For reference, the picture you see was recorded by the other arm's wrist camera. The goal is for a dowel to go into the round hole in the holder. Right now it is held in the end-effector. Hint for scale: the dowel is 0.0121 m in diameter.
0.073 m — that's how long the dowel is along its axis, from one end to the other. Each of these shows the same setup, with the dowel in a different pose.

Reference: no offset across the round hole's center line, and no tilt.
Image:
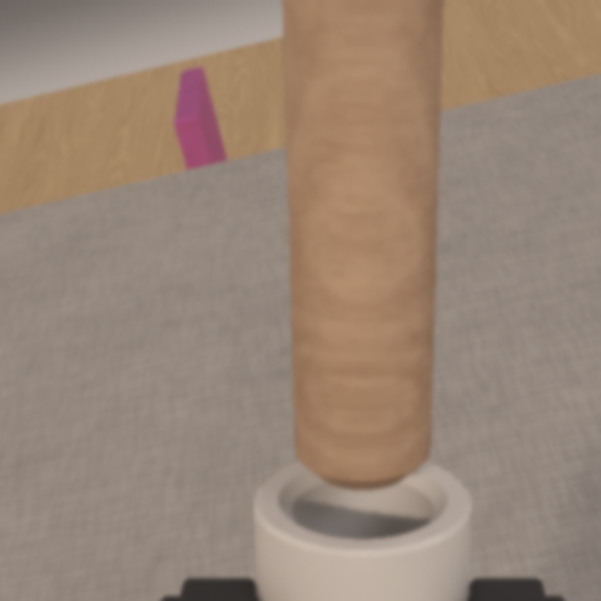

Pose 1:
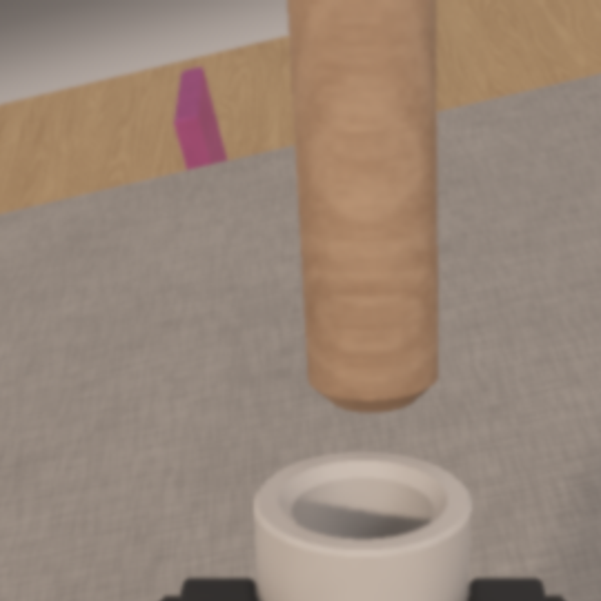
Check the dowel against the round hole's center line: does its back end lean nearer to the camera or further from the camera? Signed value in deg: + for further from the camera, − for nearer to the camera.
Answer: +3
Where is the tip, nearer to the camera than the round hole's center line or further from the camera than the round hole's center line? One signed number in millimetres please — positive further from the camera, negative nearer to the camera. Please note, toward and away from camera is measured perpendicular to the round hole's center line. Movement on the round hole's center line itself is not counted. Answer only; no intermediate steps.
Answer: +9

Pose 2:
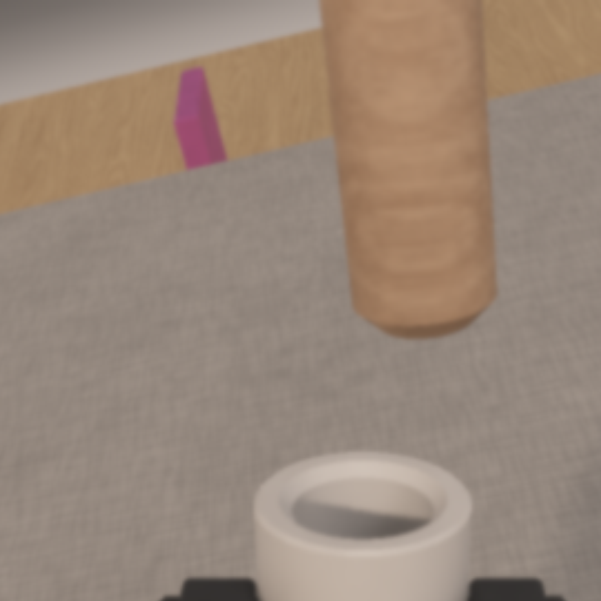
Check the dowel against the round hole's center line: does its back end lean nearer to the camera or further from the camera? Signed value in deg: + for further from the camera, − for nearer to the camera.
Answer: 0
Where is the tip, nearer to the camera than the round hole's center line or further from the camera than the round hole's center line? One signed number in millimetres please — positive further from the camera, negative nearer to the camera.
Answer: 0

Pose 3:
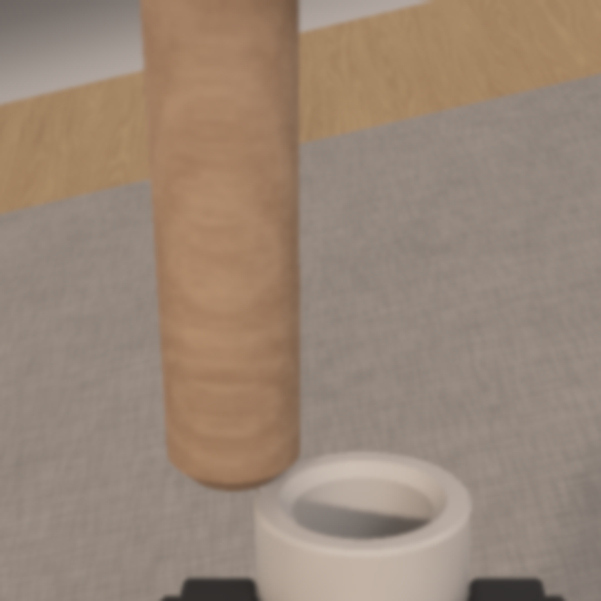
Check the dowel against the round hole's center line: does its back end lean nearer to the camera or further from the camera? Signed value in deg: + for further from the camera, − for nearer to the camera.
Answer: -2
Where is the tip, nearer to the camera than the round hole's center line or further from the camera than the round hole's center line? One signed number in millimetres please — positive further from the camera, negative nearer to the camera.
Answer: +4

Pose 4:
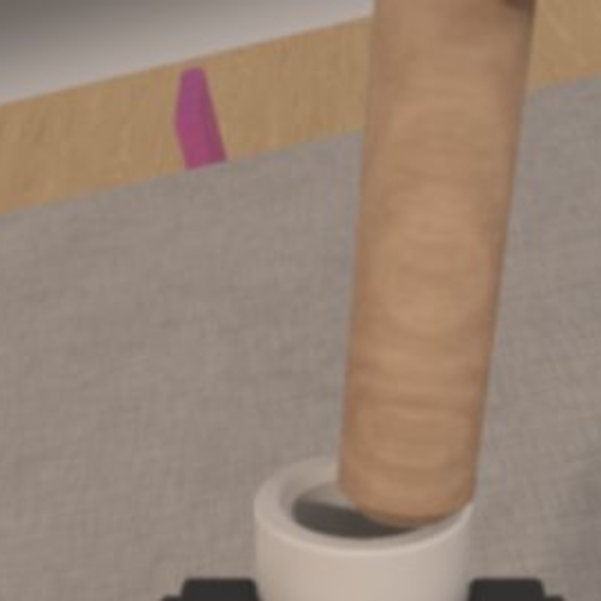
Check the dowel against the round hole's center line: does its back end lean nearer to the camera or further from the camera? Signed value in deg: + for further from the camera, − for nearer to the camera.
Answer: +4
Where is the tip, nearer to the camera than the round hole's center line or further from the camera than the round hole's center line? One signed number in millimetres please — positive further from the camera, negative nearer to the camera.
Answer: -3
